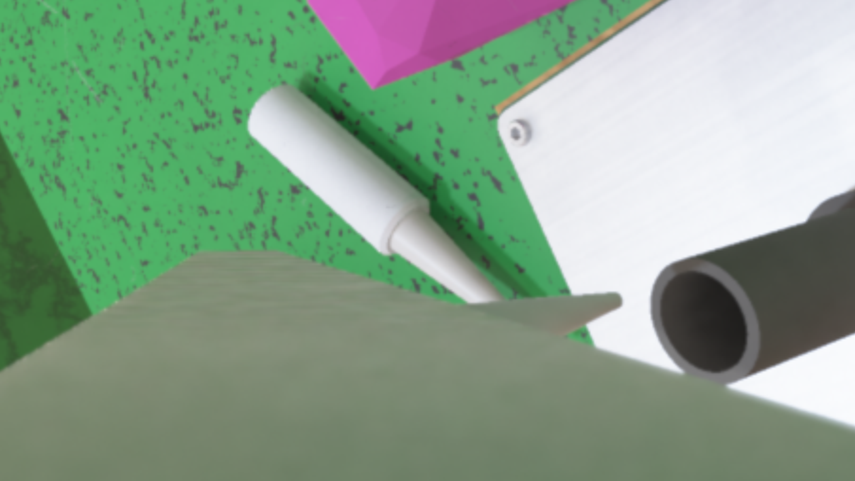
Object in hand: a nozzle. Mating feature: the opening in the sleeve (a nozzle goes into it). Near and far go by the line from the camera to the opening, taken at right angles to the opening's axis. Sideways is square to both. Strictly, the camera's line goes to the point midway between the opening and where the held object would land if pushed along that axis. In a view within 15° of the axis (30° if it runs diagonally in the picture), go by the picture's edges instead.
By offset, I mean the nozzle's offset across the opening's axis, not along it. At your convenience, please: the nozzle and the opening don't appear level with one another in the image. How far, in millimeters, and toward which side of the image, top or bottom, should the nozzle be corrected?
Toward the bottom, 5.0 mm
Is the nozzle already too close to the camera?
No
